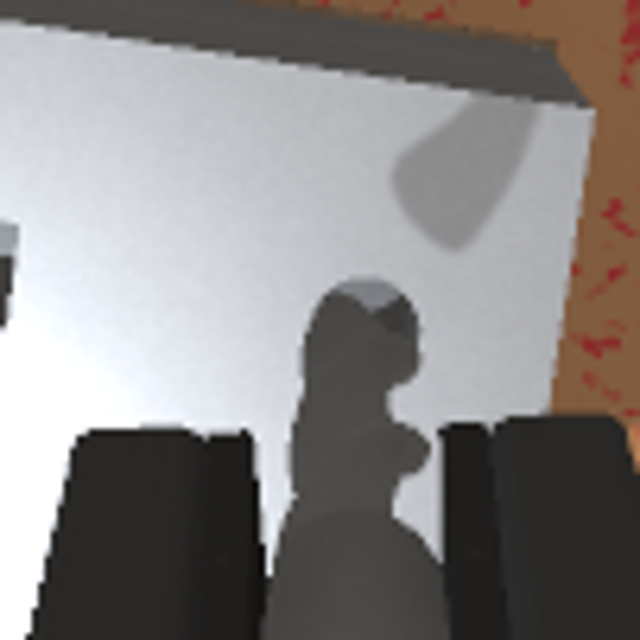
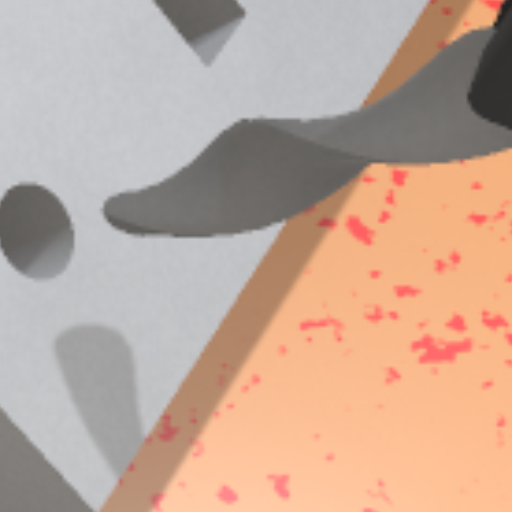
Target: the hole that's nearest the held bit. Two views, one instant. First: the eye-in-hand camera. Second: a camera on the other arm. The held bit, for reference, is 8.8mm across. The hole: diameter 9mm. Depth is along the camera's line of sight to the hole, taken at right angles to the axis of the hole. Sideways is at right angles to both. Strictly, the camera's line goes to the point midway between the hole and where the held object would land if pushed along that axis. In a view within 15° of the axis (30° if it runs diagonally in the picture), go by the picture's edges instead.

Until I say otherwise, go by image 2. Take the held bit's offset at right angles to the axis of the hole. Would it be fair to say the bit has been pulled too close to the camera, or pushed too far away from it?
pushed

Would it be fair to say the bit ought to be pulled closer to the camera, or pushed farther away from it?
pulled

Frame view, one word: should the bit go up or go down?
up

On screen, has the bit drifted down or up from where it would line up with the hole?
Down

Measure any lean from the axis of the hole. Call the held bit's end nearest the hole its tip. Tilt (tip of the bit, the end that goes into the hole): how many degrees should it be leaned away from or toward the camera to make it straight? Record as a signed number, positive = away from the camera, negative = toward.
2°

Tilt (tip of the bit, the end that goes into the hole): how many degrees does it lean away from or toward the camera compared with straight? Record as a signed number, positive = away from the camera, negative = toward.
-2°
